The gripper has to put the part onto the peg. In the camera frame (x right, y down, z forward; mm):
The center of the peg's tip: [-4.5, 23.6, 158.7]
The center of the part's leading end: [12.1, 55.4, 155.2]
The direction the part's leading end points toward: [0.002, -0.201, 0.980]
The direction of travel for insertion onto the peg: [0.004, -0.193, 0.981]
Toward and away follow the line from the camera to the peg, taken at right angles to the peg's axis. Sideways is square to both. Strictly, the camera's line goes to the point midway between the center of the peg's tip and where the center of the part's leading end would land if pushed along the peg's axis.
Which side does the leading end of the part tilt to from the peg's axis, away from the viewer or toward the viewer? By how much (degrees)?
0 degrees
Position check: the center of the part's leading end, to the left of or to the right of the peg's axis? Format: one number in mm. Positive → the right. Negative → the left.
15.2
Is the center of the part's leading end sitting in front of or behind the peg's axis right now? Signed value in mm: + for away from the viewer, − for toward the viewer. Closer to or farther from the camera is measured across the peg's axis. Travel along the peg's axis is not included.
31.2
